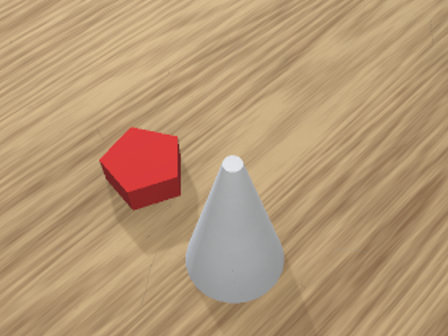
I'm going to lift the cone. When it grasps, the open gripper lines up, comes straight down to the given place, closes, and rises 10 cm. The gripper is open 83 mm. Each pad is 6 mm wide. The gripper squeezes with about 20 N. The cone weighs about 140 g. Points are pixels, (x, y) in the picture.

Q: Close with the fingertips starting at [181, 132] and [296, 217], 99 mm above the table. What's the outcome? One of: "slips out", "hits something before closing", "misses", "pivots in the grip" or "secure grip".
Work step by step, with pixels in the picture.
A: Way in: clear.
The fingers overlap it by 7 mm from their tips.
Width at the pads: 14 mm
Once gripped, the pads press on it about 15° from head-on.
Weight: about 140 g
Center of mass: [234, 234], 1 mm horizontally from the middle of where it's gripped
The pads can hold that.
Answer: secure grip
